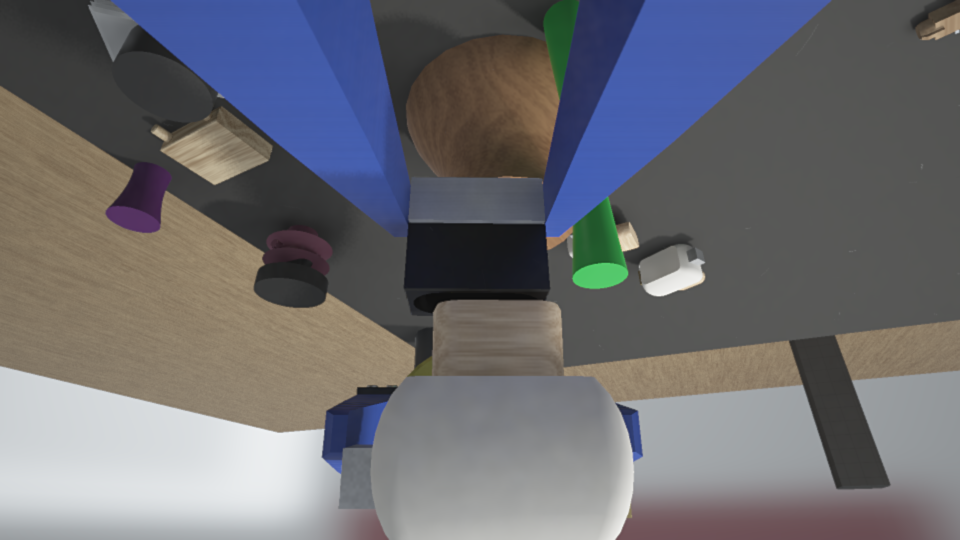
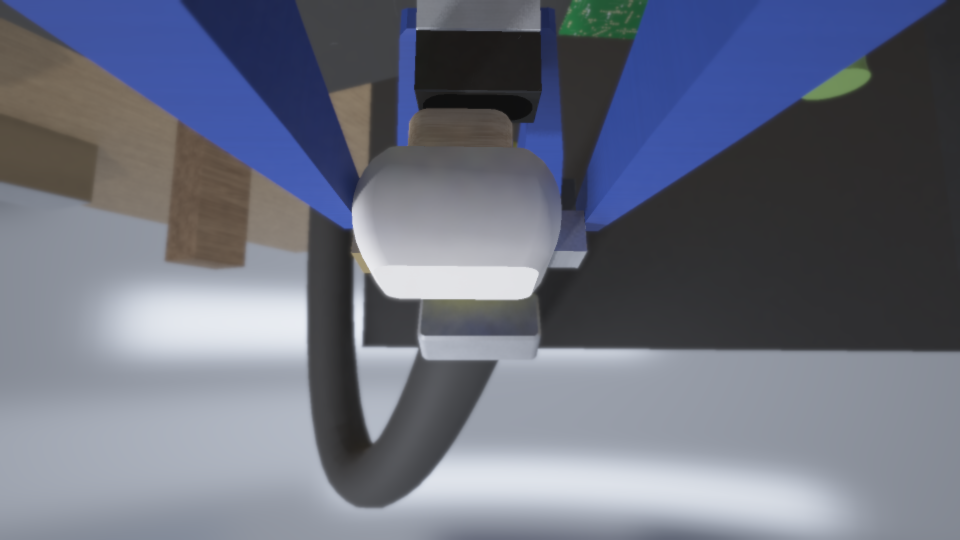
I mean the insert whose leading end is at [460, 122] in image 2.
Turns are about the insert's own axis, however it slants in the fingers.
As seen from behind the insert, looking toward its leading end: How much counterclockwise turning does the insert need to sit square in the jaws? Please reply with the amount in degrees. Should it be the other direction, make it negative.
0
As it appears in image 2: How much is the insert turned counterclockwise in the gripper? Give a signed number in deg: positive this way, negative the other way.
0
